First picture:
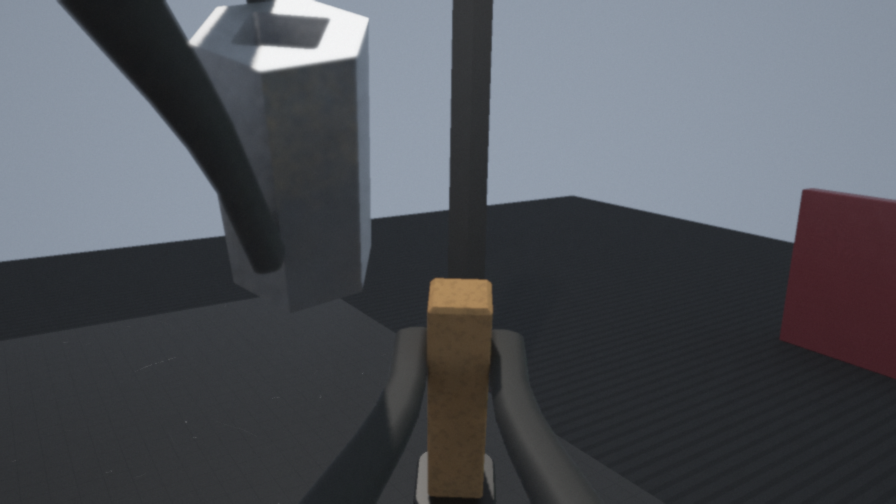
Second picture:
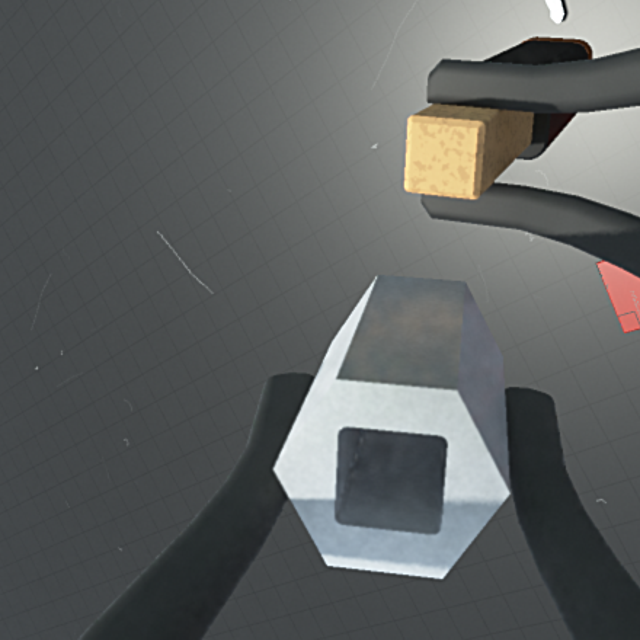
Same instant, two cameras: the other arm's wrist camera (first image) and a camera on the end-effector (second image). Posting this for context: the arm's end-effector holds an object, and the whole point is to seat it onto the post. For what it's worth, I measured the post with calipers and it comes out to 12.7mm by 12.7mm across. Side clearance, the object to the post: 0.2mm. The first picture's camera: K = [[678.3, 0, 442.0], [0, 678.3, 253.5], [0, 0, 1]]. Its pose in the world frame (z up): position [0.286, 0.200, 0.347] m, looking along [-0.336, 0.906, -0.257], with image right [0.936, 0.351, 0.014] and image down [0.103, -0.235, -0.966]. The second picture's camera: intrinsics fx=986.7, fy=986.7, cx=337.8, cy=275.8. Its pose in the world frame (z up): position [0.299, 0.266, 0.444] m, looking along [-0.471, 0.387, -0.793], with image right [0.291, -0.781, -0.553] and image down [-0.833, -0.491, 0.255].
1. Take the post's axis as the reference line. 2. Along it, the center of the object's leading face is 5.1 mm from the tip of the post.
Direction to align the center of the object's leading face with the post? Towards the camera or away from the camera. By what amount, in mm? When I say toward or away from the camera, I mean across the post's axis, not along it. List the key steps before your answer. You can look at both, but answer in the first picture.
The first picture: leading end at [305, 264], post at [460, 292]
The second picture: leading end at [416, 348], post at [442, 158]
Let g be the gap along the axis, d the offset away from the first picture's camera, and s the offset to the right in the first picture
s ≈ -30.9 mm
In the first picture it looks 4.9 mm out along the axis: 0.85 g + 0.52 d + 0.07 s = 4.9
In the second picture it looks 22.1 mm out along the axis: 0.3 g + 0.79 d - 0.53 s = 22.1
Solving: g = 5.1 mm, d = 5.3 mm
Final answer: towards, 5.3 mm
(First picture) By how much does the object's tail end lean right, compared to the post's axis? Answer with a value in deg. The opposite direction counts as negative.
2
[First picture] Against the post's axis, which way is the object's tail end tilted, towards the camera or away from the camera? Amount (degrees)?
towards, 12 degrees
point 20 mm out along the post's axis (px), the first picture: [463, 202]
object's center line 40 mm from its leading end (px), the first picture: [287, 79]
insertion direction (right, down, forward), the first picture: [-0.01, 0.88, 0.48]
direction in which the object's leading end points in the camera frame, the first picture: [-0.06, 0.76, 0.65]
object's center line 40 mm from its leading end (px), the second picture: [395, 451]
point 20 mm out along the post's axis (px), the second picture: [408, 184]
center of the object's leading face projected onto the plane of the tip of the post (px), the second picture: [424, 338]
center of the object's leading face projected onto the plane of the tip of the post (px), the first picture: [307, 285]
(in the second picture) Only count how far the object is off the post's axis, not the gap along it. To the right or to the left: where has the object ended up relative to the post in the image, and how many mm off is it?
To the left, 2.1 mm
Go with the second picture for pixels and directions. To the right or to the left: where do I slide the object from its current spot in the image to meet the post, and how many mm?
To the right, 2.1 mm
